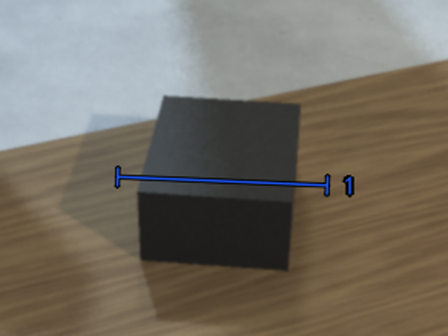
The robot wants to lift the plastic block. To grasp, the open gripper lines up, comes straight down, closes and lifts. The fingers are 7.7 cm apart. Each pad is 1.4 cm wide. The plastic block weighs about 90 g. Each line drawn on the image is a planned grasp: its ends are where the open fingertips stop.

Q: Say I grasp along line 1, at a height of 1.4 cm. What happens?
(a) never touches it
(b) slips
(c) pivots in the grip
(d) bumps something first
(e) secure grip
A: e
